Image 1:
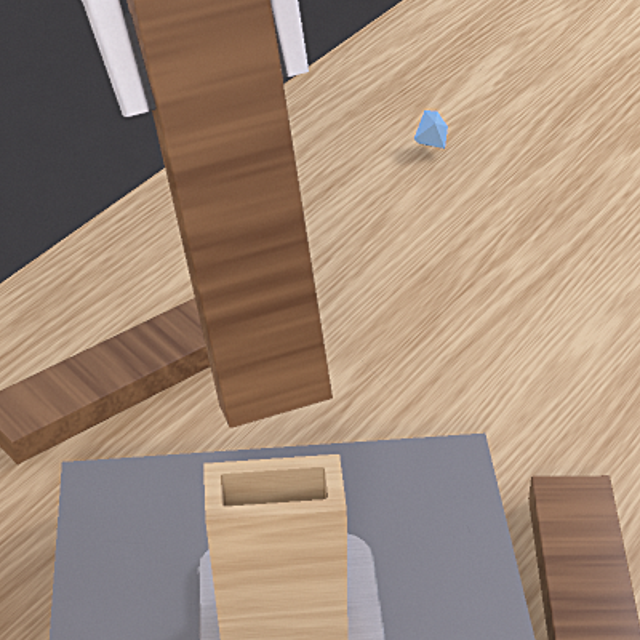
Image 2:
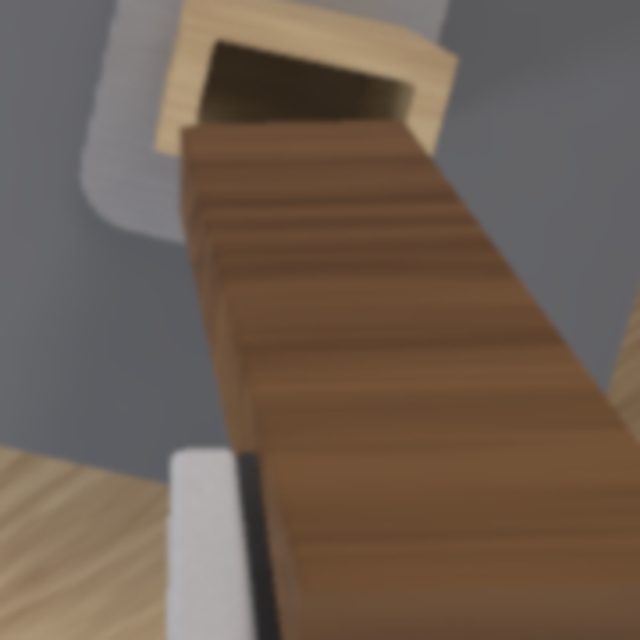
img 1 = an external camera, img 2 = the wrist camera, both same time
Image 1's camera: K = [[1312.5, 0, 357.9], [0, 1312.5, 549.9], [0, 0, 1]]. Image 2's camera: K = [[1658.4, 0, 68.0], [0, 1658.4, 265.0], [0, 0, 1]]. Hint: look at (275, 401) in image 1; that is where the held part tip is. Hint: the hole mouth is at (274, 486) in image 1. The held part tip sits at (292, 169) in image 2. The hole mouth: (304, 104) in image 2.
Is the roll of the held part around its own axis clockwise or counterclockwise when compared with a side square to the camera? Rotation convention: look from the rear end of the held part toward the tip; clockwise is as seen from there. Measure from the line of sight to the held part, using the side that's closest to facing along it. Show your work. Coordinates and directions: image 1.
Across its tip, its midline runs from (224, 416) to (326, 386)
Square to the camera, that would run from (222, 411) to (328, 391)
So it's rolled about 10° counterclockwise
Final answer: counterclockwise
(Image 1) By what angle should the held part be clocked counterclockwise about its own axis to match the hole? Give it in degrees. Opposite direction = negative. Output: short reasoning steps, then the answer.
Across its tip, its midline runs from (224, 416) to (326, 386)
Matched to the hole, that would run from (222, 409) to (329, 393)
So it's rolled about 13° counterclockwise
Final answer: -13
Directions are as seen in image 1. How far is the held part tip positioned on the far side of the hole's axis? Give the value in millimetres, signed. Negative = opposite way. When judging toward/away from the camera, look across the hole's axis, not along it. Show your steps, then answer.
Tip at (275, 401), hole at (274, 486)
Gap along the axis ≈ 27.9 mm
Pushed straight in, it lands at (280, 471)
Its miss has a component of 14.5 px away from the camera
Scale that way ≈ 2.38 px/mm
Offset = 14.5 / 2.38 = 6.1 mm
Final answer: 6.1
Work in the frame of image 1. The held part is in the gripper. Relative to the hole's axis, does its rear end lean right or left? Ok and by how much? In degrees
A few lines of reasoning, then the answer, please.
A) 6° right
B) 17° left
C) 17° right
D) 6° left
Tip at (275, 401)
50 mm back along its center line: (245, 242)
If it were straight, that would be at (266, 253)
The difference has a component of 20.9 px left
At about 3.91 px/mm, that's 20.9 / 3.91 = 5.3 mm
Its rear end leans asin(5.3 / 50) = 6° that way, so its tip points right
Final answer: D
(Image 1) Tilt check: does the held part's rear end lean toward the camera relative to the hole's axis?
no
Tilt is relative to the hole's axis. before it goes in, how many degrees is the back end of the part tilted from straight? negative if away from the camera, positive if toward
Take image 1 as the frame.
-7°
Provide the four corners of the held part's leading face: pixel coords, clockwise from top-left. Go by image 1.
(218, 404), (319, 375), (333, 398), (229, 428)
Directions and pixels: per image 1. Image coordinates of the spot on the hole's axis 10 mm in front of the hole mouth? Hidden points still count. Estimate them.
(272, 462)
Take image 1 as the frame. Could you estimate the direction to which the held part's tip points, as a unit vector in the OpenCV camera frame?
[0.12, 0.74, 0.66]
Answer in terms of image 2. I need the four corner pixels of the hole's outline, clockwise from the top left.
(214, 37), (417, 83), (393, 171), (193, 125)
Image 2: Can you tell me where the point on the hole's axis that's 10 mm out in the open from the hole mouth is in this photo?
(309, 113)
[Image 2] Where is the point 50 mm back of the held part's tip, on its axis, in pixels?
(354, 308)
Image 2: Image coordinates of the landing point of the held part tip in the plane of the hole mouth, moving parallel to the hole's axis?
(280, 140)
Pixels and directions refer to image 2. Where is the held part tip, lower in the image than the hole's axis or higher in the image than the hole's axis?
lower
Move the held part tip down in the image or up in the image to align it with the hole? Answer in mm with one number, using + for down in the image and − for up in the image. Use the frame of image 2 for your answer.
-5.5
